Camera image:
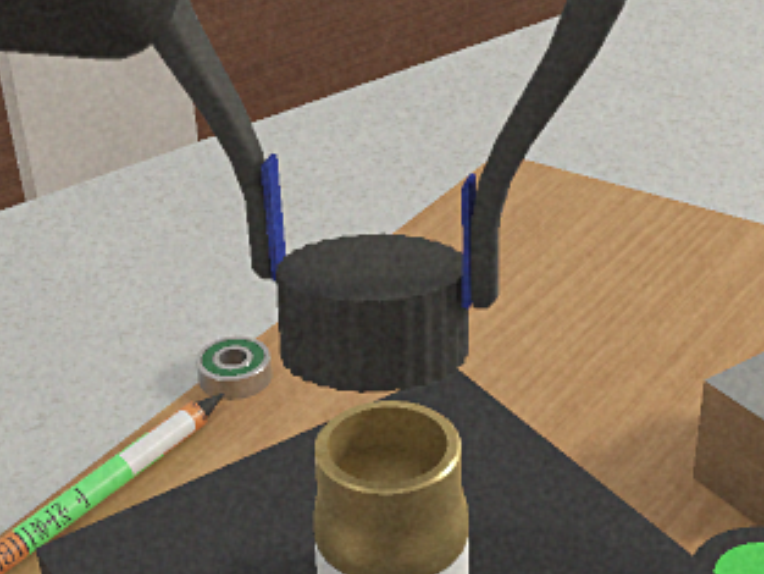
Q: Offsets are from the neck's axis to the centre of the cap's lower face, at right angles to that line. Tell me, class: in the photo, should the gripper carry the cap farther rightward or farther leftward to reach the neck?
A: It should carry it farther rightward.
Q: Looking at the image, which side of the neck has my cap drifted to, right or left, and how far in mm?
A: Left, 1.9 mm
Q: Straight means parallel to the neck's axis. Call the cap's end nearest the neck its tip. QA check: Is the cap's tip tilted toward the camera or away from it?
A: The tip is tilted 11.7° toward the camera.
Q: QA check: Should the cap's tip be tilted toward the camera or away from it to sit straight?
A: The tip should be tilted 11.7° away from the camera.
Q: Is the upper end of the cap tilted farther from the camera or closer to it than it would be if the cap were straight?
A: farther
